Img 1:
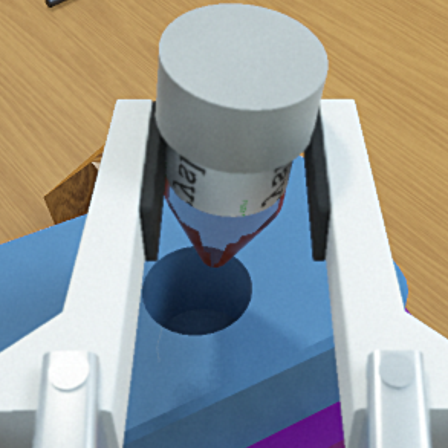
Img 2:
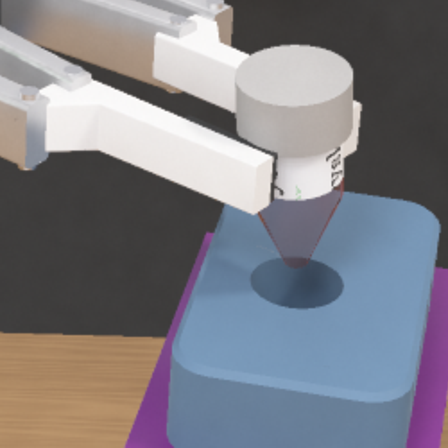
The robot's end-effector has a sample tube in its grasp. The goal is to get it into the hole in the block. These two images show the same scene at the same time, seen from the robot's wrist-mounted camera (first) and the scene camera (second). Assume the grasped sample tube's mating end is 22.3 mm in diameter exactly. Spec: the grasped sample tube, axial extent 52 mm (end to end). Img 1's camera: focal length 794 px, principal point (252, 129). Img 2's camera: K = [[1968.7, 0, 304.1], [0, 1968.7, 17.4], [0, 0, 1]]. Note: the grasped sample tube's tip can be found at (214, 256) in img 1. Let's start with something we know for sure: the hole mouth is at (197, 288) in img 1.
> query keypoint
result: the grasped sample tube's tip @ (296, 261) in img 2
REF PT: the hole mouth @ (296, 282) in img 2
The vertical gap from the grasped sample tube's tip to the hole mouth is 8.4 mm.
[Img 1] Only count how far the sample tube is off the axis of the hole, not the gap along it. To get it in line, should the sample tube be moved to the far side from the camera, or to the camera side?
To the camera side, 1.4 mm.
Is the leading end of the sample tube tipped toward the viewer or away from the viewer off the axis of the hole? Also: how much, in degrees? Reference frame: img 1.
away, 2°
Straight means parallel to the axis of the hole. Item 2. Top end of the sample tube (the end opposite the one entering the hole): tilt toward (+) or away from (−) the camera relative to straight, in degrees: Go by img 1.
2°
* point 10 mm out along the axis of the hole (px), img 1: (195, 257)
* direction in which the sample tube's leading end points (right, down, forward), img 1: [-0.12, 0.72, 0.68]
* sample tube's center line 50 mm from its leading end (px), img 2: (294, 82)
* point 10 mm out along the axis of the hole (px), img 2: (300, 247)
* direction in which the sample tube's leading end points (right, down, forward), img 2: [0.01, 0.87, 0.49]
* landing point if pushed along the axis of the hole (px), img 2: (293, 291)
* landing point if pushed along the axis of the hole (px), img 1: (215, 282)
